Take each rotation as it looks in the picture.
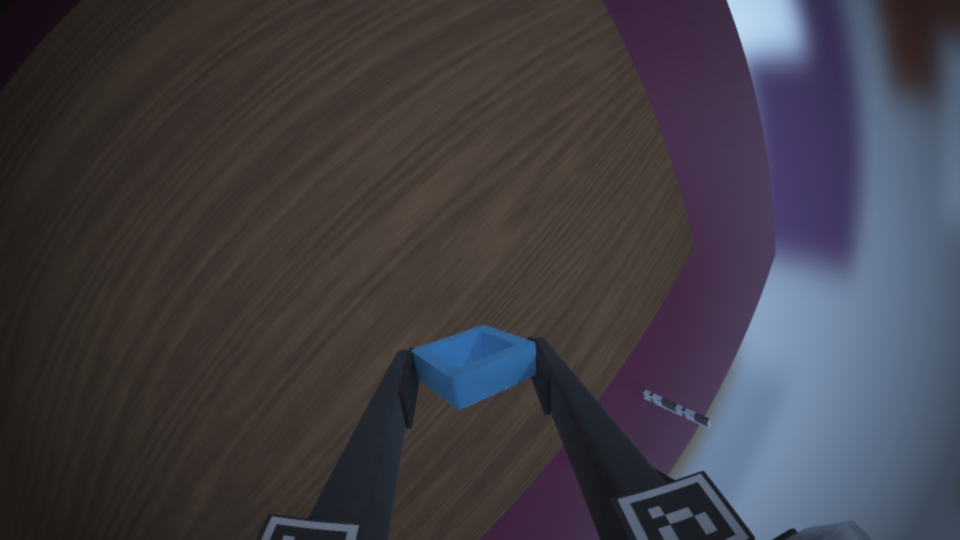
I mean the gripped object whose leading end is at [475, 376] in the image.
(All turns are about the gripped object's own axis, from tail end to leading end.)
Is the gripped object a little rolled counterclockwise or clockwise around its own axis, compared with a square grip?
Counterclockwise

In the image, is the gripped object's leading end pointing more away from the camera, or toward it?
Away

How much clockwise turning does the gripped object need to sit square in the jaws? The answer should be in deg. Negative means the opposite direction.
29
